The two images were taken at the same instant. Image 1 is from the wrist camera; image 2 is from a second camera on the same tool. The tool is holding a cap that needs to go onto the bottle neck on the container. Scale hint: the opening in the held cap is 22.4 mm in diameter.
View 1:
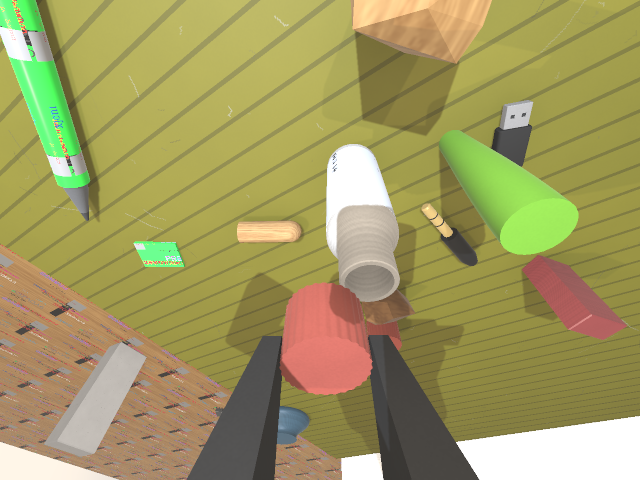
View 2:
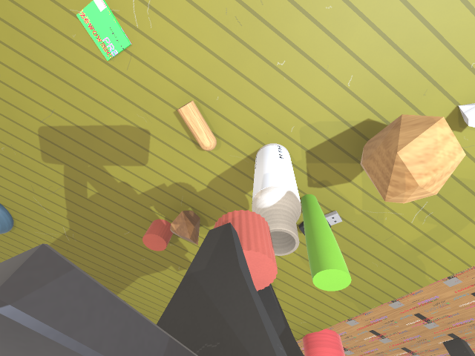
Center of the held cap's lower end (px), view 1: (324, 311)
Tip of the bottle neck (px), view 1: (369, 282)
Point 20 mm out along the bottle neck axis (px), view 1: (377, 335)
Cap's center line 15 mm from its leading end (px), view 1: (325, 346)
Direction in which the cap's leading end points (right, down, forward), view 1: [0.00, -0.50, 0.87]
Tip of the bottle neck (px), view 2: (278, 243)
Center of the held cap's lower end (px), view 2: (241, 231)
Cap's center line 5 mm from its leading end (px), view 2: (241, 239)
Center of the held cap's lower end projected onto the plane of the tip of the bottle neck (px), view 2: (241, 228)
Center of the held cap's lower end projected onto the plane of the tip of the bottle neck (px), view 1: (324, 307)

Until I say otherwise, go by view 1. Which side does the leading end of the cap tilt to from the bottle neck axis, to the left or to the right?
Left

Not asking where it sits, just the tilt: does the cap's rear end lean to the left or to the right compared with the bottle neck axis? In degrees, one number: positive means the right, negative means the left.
2.8

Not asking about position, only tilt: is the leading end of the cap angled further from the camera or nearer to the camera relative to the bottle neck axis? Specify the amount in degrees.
6.4° further

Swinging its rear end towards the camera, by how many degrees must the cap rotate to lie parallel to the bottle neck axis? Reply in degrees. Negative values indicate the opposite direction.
-6.4

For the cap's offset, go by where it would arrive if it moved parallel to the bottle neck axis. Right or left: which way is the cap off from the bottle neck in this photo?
It's off to the left.

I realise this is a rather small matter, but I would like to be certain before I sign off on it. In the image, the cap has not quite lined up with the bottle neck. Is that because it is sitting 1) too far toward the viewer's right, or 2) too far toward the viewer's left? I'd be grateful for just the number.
2

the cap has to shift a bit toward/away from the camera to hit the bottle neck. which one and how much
toward, 12.3 mm
